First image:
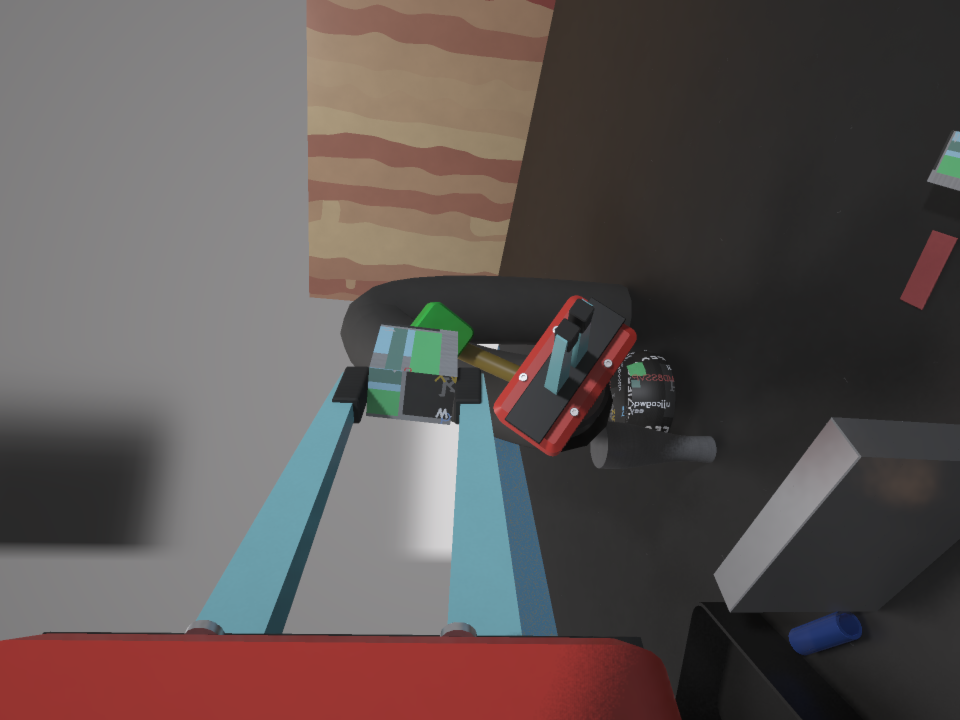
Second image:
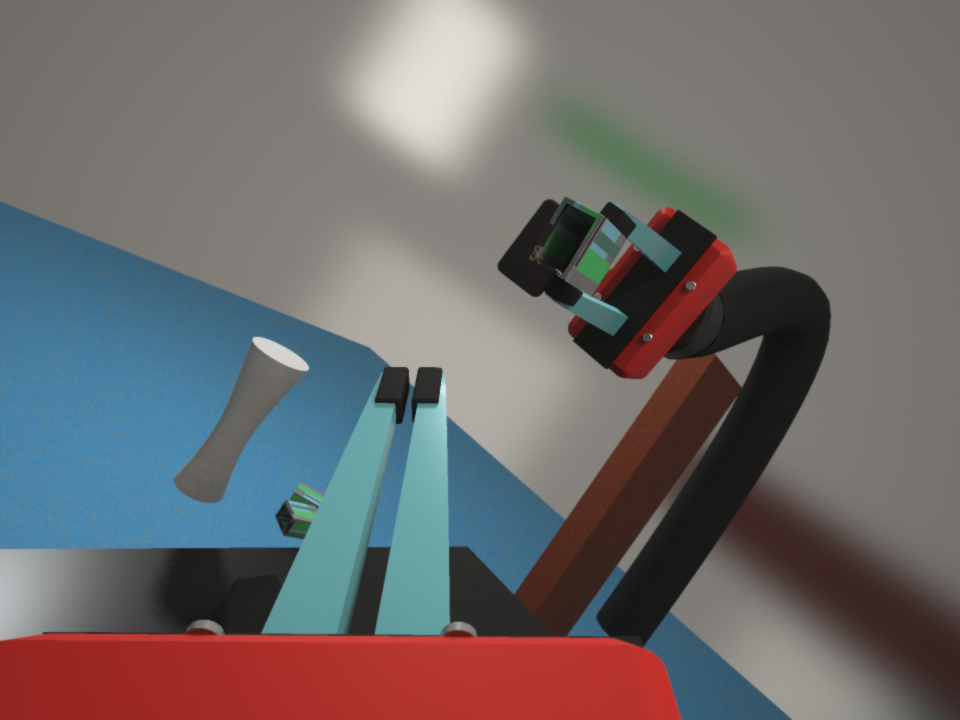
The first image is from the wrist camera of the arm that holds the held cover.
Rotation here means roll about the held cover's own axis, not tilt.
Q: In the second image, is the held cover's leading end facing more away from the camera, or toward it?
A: Toward
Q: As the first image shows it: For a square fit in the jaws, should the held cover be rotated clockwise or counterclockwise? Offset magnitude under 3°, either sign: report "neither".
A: Counterclockwise
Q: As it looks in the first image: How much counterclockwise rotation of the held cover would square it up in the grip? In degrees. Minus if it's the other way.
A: 8
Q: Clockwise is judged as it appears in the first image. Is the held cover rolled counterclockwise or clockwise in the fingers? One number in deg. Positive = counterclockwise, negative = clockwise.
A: -8
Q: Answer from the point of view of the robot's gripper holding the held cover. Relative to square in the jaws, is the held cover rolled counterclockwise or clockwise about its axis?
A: Clockwise
